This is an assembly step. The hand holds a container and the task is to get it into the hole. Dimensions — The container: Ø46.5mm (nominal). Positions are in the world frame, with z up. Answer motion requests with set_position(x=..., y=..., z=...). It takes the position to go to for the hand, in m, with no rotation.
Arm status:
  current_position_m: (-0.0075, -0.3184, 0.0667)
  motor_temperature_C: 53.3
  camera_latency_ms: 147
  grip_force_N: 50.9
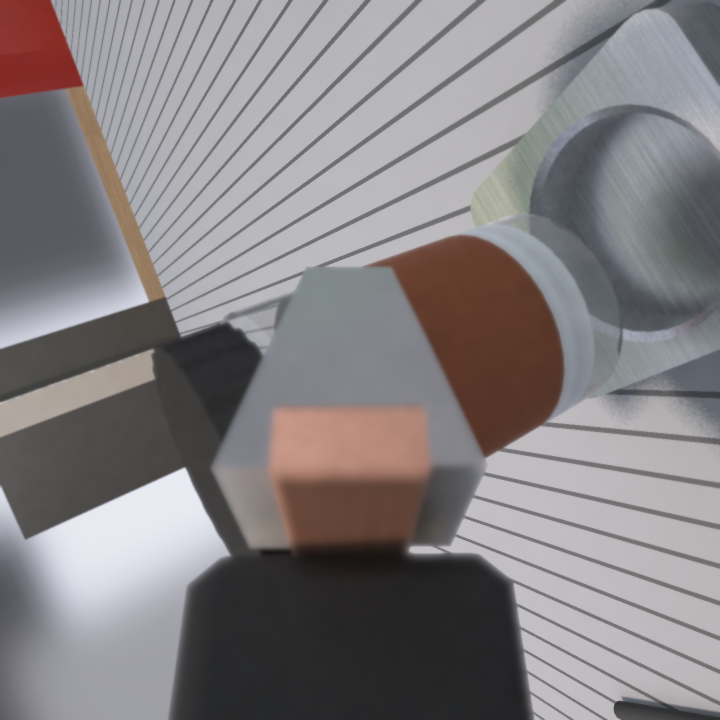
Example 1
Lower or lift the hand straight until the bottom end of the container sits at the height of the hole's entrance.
set_position(x=-0.0075, y=-0.3184, z=0.0420)

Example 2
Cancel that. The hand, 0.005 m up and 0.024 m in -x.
set_position(x=-0.0315, y=-0.3184, z=0.0717)

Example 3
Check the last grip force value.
50.9 N
